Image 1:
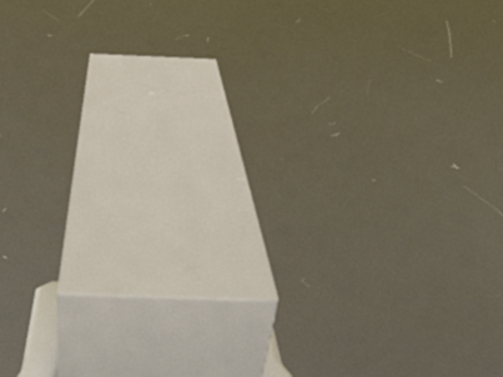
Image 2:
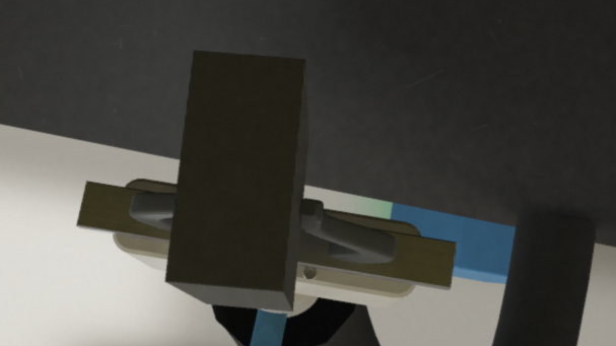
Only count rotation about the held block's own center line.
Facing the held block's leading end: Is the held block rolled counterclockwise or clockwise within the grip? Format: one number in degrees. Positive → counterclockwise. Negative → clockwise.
5

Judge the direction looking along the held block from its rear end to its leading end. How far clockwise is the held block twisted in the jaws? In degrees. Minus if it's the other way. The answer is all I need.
5

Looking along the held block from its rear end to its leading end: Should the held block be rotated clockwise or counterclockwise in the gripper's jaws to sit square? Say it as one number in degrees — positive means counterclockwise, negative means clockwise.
5

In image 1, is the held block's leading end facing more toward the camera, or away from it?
away

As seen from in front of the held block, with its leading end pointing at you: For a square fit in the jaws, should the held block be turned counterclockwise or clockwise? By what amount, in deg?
clockwise, 5 degrees
